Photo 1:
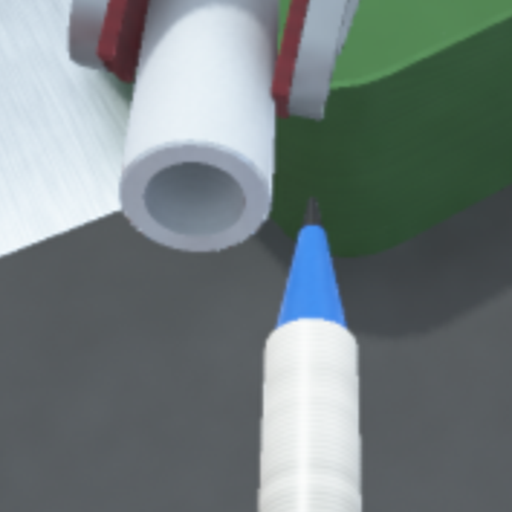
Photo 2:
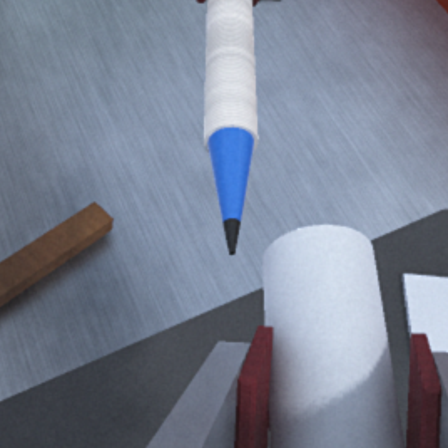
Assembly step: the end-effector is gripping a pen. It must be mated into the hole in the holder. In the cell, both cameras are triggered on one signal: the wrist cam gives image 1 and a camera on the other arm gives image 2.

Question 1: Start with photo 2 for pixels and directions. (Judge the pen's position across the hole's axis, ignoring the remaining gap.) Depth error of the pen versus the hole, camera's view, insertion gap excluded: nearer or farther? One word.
nearer
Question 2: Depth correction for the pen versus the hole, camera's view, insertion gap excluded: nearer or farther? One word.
farther
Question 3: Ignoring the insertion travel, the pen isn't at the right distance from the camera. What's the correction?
Move it farther from the camera.
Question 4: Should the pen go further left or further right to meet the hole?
right
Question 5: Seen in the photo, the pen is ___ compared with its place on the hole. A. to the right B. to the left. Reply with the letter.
B
